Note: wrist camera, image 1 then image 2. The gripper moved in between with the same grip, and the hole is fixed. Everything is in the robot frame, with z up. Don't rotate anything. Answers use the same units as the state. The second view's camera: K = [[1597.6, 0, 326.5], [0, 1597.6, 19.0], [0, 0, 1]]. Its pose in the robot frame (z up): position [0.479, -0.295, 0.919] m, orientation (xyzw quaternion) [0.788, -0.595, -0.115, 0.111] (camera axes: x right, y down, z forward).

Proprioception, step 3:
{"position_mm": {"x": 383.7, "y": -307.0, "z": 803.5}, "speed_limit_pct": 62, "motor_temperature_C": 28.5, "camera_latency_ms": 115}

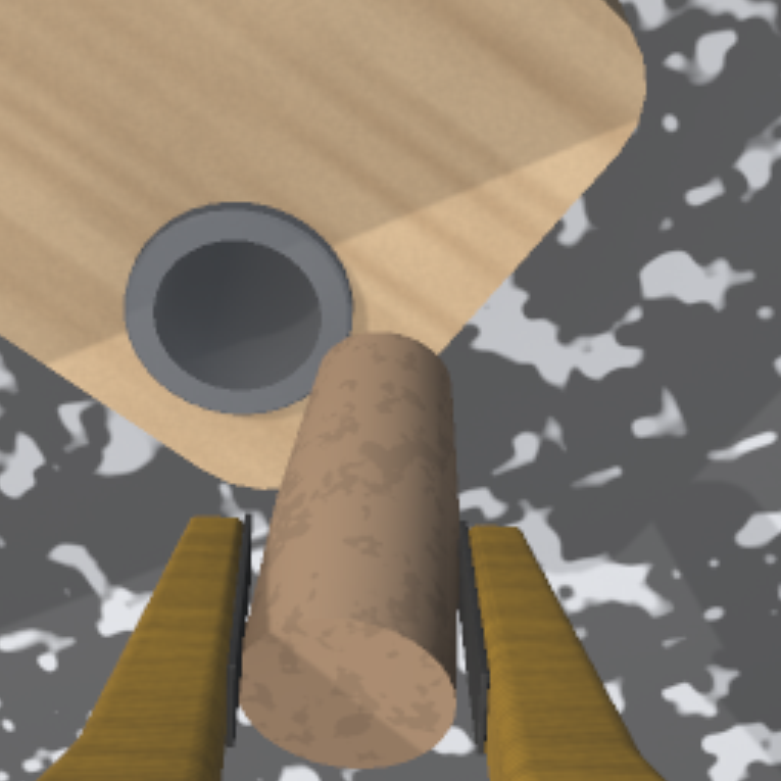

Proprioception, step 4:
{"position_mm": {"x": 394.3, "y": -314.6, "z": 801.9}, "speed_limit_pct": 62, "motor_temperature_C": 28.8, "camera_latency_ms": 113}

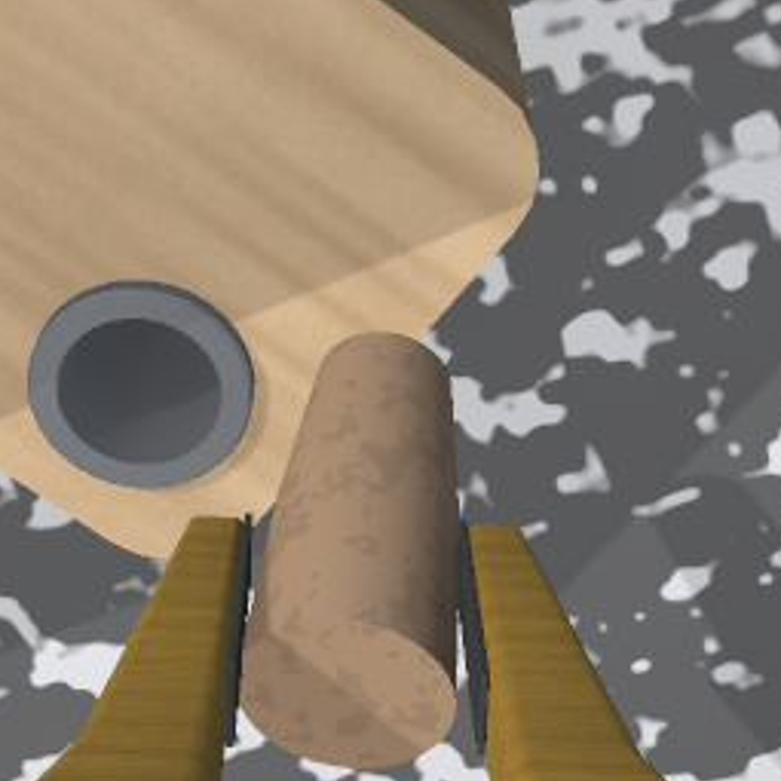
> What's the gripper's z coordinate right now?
801.9

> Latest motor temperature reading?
28.8 C

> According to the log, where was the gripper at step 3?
{"x": 383.7, "y": -307.0, "z": 803.5}
